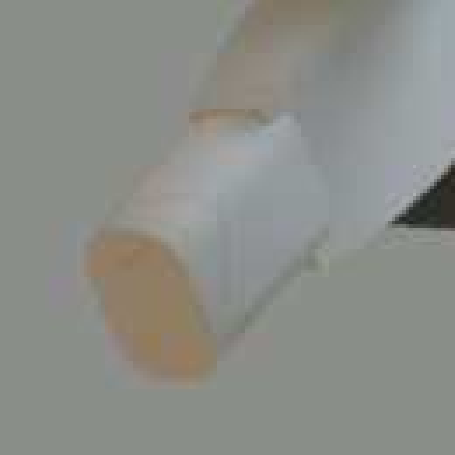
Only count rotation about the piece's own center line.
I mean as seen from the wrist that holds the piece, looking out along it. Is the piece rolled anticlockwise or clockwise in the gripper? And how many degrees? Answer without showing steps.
15.6° clockwise
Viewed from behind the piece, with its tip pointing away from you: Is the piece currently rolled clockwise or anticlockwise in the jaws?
Clockwise
